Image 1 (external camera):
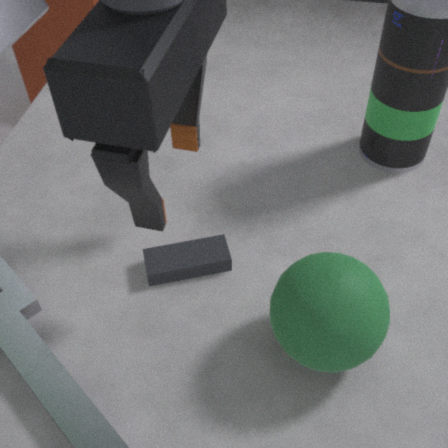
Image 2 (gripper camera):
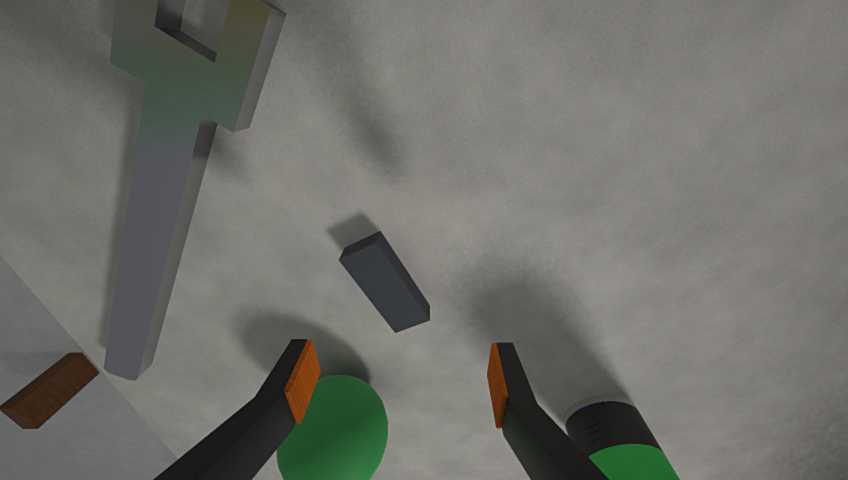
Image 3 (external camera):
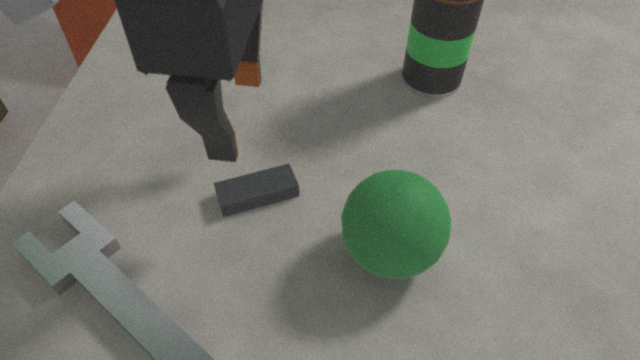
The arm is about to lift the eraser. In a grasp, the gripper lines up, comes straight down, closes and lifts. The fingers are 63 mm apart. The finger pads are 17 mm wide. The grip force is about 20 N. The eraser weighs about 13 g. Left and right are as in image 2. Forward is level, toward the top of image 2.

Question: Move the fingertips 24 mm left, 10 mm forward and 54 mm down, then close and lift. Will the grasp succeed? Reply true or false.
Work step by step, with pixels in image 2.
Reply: Open fingertips: (302, 254) and (425, 255)
Their height above the table: 9 mm
Way in: clear.
The fingers overlap it by 3 mm from their tips.
Width at the pads: 28 mm
Once gripped, the pads press on it about 10° from head-on.
Weight: about 13 g
Center of mass: (388, 284), 22 mm horizontally from the middle of where it's gripped
The pads can hold that.
Answer: true

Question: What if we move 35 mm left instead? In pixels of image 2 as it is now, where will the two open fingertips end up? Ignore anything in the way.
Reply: (223, 353) and (392, 356)

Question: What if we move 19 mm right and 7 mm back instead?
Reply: (370, 369) and (538, 373)

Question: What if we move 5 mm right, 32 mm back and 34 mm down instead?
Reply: (359, 344) and (481, 346)

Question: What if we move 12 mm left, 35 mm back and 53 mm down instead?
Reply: (337, 320) and (446, 321)
